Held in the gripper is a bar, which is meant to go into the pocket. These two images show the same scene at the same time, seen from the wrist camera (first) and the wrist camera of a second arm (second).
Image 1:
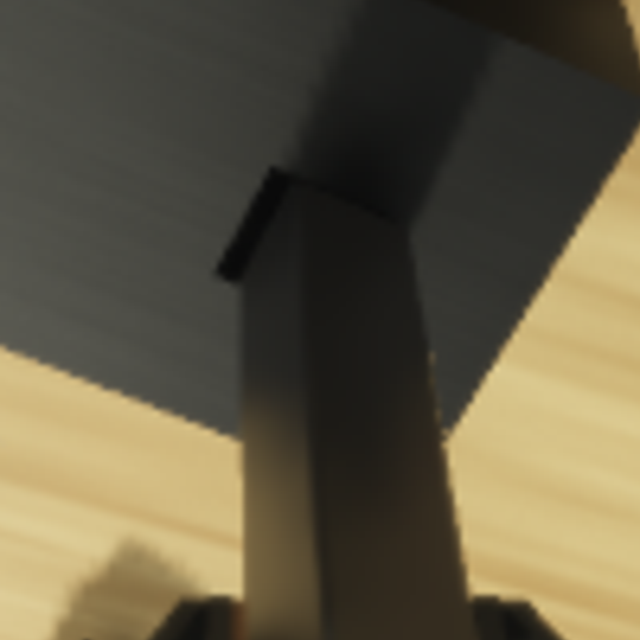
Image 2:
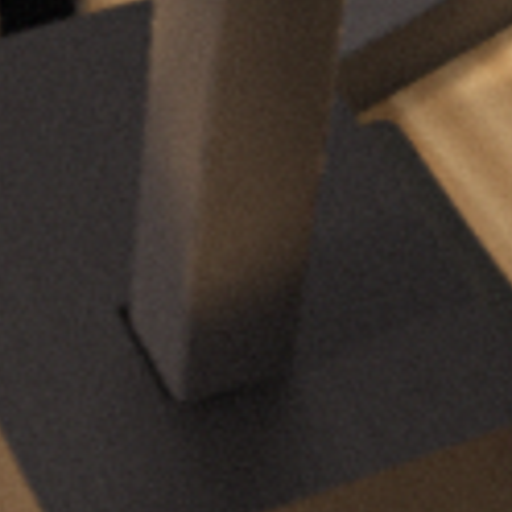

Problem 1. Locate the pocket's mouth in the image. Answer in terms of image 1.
[303, 247]

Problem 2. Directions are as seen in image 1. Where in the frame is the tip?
[324, 260]

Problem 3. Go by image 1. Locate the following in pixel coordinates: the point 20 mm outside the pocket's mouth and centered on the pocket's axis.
[308, 391]

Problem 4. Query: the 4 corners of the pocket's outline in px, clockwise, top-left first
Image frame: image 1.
[271, 165], [396, 218], [335, 325], [212, 275]

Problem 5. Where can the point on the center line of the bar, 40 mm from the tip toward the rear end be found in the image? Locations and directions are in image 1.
[348, 534]

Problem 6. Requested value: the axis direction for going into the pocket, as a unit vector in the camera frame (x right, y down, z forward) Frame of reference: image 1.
[0.00, -0.52, 0.85]

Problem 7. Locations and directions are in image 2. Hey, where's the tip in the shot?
[210, 343]

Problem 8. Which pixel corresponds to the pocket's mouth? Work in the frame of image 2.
[202, 334]

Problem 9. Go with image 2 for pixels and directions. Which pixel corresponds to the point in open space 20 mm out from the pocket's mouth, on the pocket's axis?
[203, 154]

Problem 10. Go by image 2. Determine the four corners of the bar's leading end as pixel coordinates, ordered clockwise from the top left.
[126, 315], [242, 285], [295, 371], [177, 403]

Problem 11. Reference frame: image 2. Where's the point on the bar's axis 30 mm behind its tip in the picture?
[244, 43]

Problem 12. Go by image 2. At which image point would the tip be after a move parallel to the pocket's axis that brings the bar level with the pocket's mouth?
[210, 349]

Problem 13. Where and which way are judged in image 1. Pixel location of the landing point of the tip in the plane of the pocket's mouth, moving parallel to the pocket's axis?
[323, 255]

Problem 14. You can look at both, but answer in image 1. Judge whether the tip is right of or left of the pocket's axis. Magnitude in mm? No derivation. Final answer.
right, 1.5 mm

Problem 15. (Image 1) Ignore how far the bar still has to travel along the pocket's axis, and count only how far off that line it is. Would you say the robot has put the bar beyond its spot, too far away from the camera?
Yes

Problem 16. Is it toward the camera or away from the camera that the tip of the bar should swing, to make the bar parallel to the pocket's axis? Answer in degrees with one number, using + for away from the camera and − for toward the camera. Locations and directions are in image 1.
-5.3

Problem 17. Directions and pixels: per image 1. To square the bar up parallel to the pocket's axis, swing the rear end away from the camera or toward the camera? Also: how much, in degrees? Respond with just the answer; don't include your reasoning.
away, 5.3°
